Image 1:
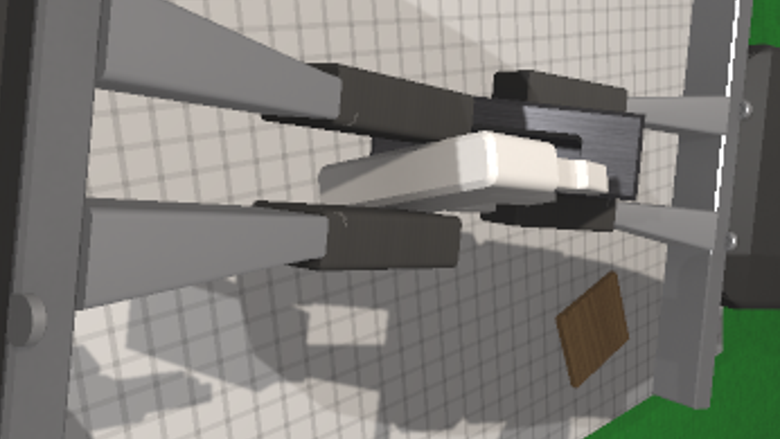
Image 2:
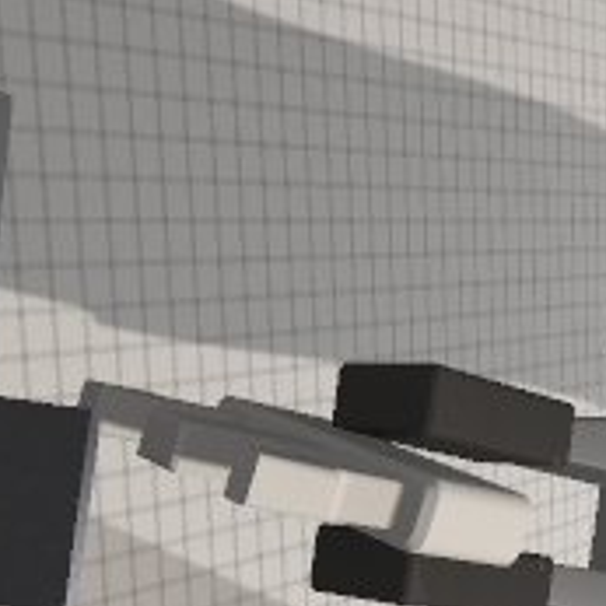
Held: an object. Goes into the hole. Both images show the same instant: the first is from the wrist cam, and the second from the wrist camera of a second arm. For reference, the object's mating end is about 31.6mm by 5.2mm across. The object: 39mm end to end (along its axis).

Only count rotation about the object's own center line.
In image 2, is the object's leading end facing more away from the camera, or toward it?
Toward
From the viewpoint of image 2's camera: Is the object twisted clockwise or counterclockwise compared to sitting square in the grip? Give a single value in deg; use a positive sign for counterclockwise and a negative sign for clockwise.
-13
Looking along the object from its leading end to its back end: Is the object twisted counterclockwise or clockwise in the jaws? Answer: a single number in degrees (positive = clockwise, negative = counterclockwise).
13
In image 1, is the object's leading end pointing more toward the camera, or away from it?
Away
